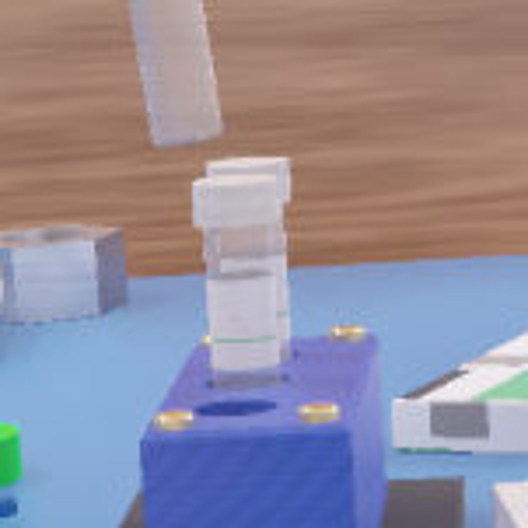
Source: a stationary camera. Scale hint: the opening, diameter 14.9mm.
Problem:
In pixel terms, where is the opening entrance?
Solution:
[234, 408]
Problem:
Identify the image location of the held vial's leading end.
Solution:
[188, 140]
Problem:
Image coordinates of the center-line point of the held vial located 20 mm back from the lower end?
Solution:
[168, 19]
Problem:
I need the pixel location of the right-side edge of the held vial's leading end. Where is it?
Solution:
[219, 134]
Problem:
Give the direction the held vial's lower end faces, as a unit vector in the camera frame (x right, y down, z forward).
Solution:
[0.18, 0.95, 0.25]
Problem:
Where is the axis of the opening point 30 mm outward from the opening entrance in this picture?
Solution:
[223, 230]
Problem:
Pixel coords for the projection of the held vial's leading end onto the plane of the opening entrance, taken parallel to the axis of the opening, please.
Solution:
[205, 402]
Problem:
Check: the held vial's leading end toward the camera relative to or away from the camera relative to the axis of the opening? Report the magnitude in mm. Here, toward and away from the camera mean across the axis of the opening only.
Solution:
Can't tell exactly from this view: somewhere between 1 mm toward and 13 mm away. I'd look again from closer, or from another side.
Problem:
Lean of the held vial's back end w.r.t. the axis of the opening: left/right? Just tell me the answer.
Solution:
left
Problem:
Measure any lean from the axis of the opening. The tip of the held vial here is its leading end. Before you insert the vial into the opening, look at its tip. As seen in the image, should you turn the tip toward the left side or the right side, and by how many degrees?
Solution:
The left side, 5.8 degrees
